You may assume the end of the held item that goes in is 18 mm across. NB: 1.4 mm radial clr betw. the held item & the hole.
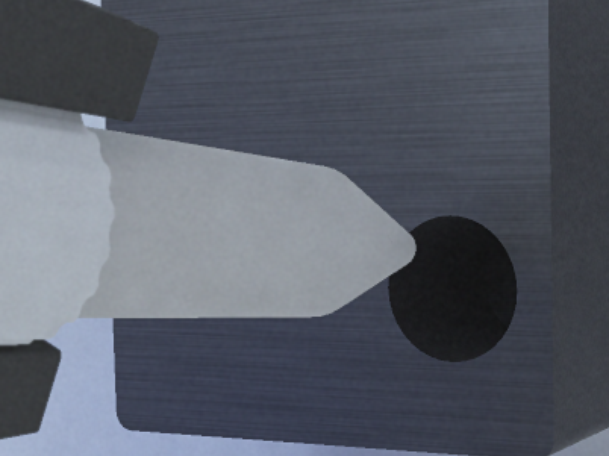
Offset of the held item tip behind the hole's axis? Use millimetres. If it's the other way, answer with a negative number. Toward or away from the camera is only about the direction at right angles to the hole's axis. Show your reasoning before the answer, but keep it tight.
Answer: Tip at (402, 248), hole at (451, 289)
Gap along the axis ≈ 10.5 mm
Pushed straight in, it lands at (444, 245)
Its miss has a component of 2.3 px away from the viewer
Scale that way ≈ 6.2 px/mm
Offset = 2.3 / 6.2 = 0.4 mm
Answer: 0.4
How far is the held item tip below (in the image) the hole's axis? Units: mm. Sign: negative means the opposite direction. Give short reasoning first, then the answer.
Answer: Tip at (402, 248), hole at (451, 289)
Gap along the axis ≈ 10.5 mm
Pushed straight in, it lands at (444, 245)
Its miss has a component of 43.5 px toward the top of the picture
Scale that way ≈ 7.09 px/mm
Offset = 43.5 / 7.09 = 6.1 mm
Answer: -6.1
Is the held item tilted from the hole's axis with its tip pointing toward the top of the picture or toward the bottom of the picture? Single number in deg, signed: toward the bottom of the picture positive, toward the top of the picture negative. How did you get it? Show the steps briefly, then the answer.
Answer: Tip at (402, 248)
50 mm back along its center line: (42, 219)
If it were straight, that would be at (81, 266)
The difference has a component of 51.7 px toward the top of the picture
At about 11.13 px/mm, that's 51.7 / 11.13 = 4.6 mm
Its back end leans asin(4.6 / 50) = 5° that way, so its tip points toward the bottom of the picture
Answer: 5
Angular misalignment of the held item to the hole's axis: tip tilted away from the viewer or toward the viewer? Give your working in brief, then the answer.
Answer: Tip at (402, 248)
50 mm back along its center line: (42, 219)
If it were straight, that would be at (81, 266)
The difference has a component of 37.8 px away from the viewer
At about 8.48 px/mm, that's 37.8 / 8.48 = 4.5 mm
Its back end leans asin(4.5 / 50) = 5° that way, so its tip points toward the viewer
Answer: toward
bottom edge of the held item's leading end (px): (402, 265)
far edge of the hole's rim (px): (388, 294)
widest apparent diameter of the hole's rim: 147 px
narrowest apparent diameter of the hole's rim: 127 px
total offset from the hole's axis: 6.1 mm
